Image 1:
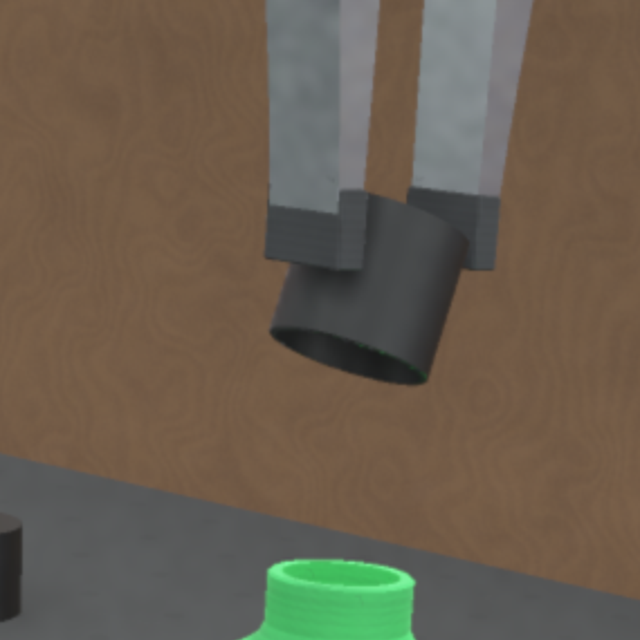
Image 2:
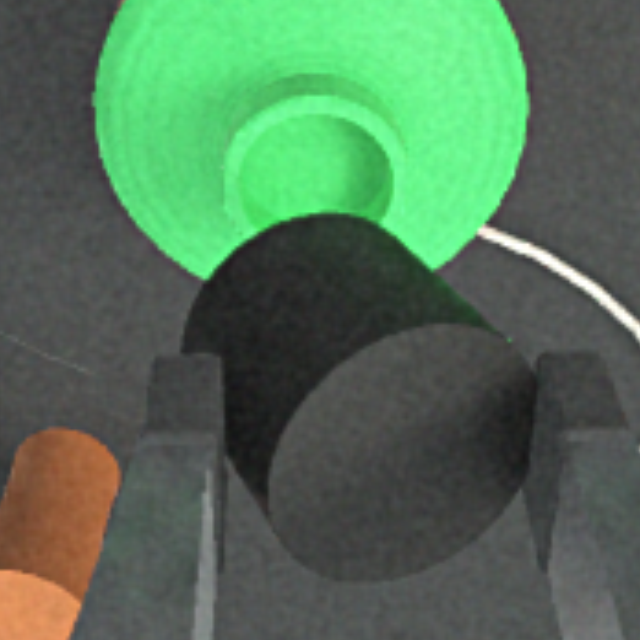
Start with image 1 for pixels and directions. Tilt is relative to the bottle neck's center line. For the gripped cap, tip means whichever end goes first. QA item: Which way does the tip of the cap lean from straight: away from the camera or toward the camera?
The tip leans 18° toward the camera.
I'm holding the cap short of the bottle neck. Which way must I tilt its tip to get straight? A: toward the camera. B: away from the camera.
B
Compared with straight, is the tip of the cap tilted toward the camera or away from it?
The tip is tilted 18° toward the camera.
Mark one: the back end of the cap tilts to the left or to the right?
right
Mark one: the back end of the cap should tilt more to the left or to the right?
left
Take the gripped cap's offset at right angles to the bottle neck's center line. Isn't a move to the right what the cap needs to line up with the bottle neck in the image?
Yes
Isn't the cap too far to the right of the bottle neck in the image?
No
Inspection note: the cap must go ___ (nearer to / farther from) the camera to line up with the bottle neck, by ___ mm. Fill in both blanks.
Farther from, 1 mm
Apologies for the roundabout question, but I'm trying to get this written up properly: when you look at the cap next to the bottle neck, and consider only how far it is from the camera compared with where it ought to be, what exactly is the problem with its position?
It's too close to the camera
